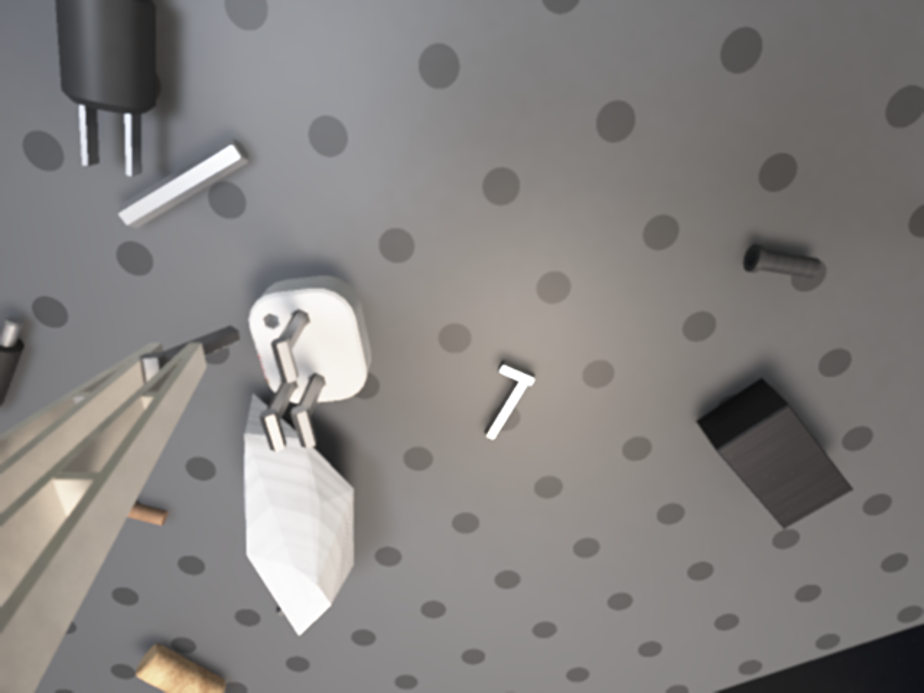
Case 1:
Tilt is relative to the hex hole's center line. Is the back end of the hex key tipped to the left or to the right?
left
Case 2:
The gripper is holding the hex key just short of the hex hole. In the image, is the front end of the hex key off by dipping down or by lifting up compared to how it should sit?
down
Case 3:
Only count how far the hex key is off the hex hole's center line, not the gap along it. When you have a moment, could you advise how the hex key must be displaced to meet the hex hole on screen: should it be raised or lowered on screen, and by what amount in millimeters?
Lowered, 10.2 mm
